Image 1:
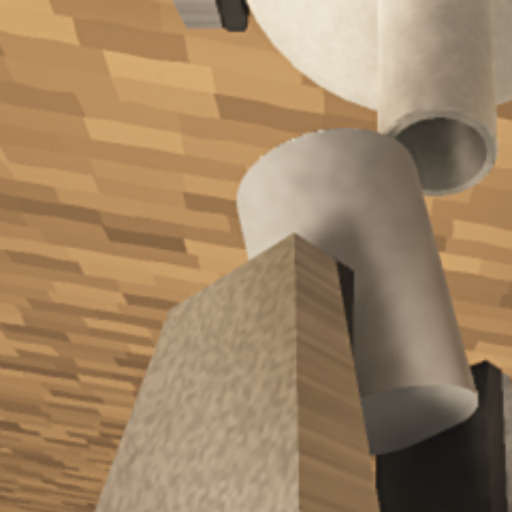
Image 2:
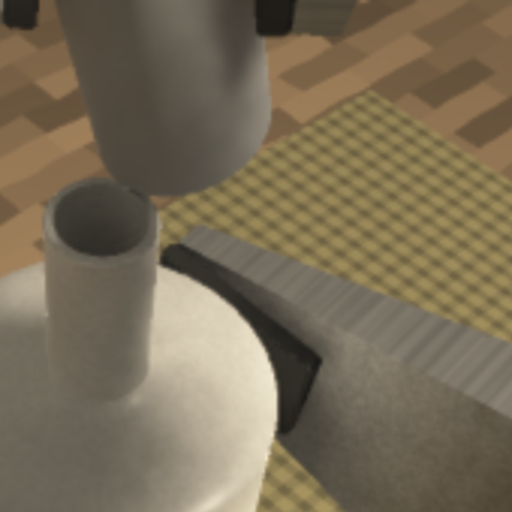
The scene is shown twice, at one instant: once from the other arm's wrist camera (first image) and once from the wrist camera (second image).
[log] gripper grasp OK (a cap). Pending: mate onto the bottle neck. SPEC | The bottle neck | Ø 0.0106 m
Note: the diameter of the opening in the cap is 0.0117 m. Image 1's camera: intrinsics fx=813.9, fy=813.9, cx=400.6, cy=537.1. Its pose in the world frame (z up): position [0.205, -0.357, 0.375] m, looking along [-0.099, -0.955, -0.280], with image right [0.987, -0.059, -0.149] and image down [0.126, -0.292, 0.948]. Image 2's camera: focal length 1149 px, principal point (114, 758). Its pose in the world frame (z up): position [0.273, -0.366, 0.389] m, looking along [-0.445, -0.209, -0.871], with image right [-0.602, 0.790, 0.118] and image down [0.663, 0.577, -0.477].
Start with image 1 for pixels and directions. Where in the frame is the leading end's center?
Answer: (326, 189)
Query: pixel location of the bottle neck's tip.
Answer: (437, 156)
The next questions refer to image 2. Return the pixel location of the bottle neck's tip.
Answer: (101, 219)
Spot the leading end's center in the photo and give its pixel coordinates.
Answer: (183, 125)
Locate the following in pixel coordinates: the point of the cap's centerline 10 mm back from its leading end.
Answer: (163, 26)
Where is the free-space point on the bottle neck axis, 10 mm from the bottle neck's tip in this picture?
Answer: (103, 120)
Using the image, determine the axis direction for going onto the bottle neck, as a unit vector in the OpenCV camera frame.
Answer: [-0.03, 0.37, 0.93]
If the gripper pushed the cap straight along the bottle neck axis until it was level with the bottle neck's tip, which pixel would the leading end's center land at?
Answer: (179, 168)
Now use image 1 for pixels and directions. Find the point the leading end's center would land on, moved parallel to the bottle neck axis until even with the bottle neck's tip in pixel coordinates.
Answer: (328, 147)
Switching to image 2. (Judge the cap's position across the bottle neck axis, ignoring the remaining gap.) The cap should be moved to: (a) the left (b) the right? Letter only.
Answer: a
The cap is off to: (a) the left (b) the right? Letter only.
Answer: b
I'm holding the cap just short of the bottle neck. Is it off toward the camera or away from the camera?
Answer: It's off away from the camera.
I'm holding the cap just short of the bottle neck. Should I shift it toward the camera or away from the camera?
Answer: I should shift it toward the camera.
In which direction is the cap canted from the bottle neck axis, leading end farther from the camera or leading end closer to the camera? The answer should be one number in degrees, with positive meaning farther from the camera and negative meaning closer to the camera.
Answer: 7
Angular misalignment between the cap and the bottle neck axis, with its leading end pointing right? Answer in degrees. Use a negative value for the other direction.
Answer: 13
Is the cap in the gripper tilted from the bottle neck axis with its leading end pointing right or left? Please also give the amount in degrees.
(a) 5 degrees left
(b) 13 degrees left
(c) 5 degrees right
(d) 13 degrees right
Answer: d
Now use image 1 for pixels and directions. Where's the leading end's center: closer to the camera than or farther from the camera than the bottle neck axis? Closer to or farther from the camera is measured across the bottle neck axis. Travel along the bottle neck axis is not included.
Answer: closer
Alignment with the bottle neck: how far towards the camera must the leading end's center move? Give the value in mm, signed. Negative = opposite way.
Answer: -1
